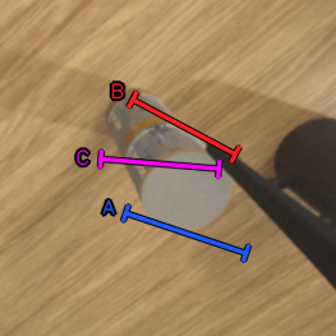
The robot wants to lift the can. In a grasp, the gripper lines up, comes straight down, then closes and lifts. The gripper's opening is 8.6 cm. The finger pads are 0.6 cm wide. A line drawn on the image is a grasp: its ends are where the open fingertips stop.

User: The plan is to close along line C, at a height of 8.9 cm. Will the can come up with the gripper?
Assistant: Yes.
